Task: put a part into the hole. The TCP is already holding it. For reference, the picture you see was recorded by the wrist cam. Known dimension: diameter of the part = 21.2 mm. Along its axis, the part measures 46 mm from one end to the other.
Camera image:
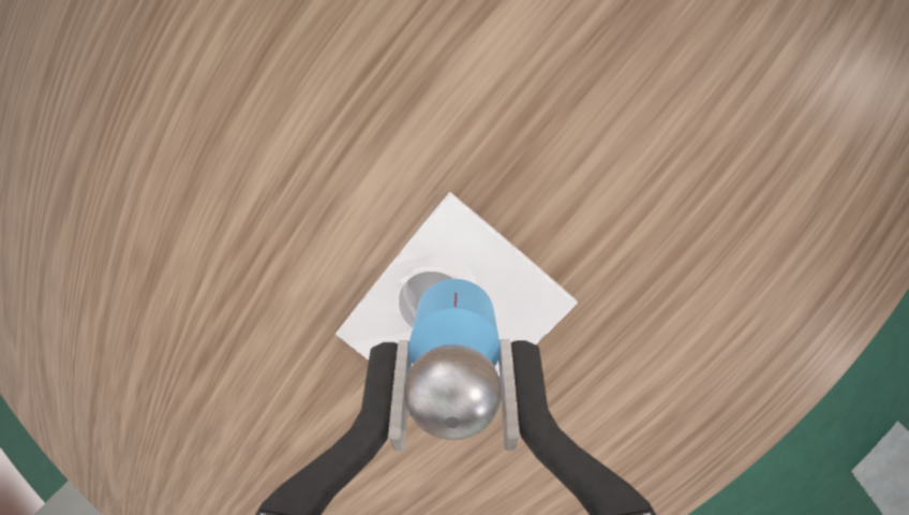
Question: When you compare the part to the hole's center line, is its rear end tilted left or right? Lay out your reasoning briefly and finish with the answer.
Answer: Leading end at (455, 314)
30 mm back along its center line: (453, 373)
If it were straight, that would be at (438, 373)
The difference has a component of 14.0 px right
At about 4.8 px/mm, that's 14.0 / 4.8 = 2.9 mm
Its rear end leans asin(2.9 / 30) = 6° that way, so its leading end points left
=> right

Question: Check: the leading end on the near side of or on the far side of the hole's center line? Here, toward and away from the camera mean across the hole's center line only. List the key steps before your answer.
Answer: Leading end at (455, 314), hole at (433, 305)
Gap along the axis ≈ 10.4 mm
Pushed straight in, it lands at (459, 300)
Its miss has a component of 13.5 px to the near side
Scale that way ≈ 3.06 px/mm
Offset = 13.5 / 3.06 = 4.4 mm
=> near side

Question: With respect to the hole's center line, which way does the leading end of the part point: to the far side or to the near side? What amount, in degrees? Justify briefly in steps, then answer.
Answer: Leading end at (455, 314)
30 mm back along its center line: (453, 373)
If it were straight, that would be at (438, 373)
The difference has a component of 4.0 px to the near side
At about 3.97 px/mm, that's 4.0 / 3.97 = 1.0 mm
Its rear end leans asin(1.0 / 30) = 2° that way, so its leading end points to the far side
=> far side, 2 degrees

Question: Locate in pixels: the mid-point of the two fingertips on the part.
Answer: (454, 348)

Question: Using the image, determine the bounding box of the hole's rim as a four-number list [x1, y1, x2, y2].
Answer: [398, 271, 468, 336]

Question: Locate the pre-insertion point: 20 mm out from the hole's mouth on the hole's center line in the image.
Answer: (420, 335)

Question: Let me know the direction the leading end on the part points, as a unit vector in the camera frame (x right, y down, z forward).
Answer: [0.02, -0.29, 0.96]

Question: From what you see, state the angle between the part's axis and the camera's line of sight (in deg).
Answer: 25 degrees

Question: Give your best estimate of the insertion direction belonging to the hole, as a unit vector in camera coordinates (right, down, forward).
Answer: [0.12, -0.29, 0.95]

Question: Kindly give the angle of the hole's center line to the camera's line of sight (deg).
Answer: 25 degrees

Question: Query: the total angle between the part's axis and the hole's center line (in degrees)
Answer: 6 degrees
